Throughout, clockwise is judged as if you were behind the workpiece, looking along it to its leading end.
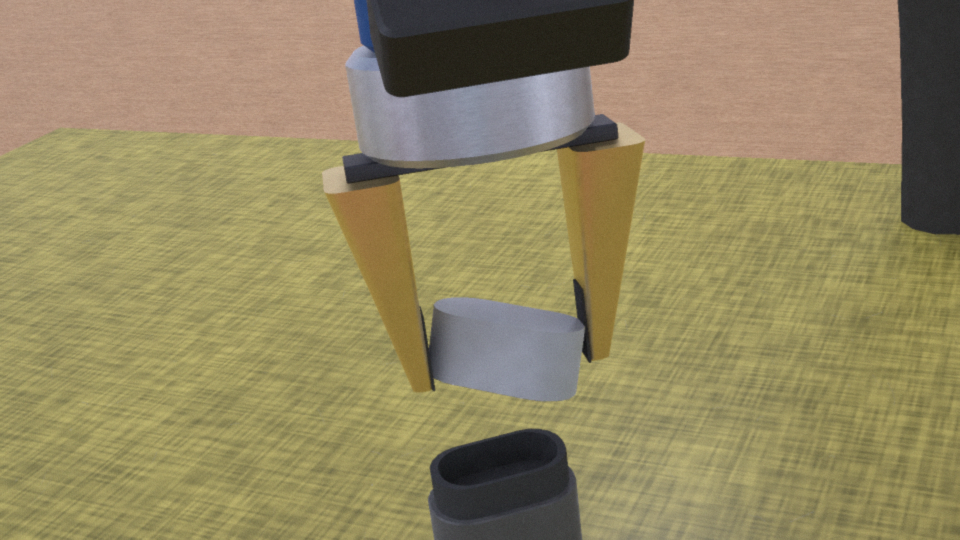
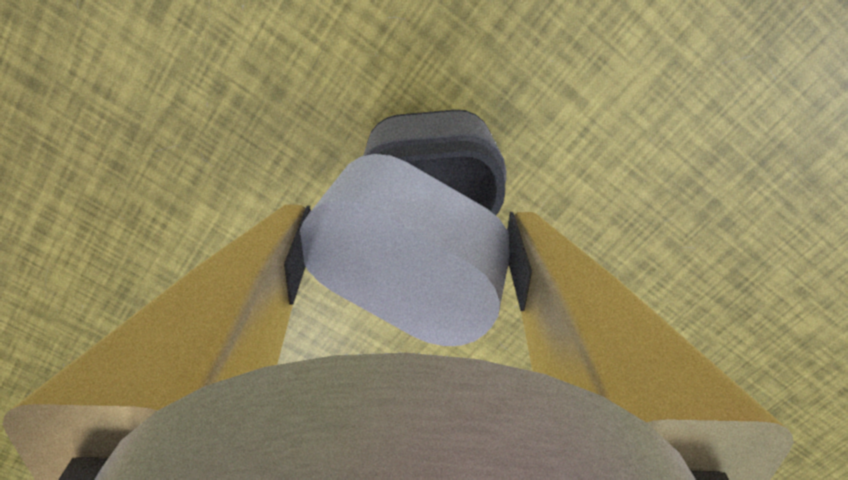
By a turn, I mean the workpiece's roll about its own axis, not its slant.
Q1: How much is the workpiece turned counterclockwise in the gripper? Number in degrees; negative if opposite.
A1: -24.0
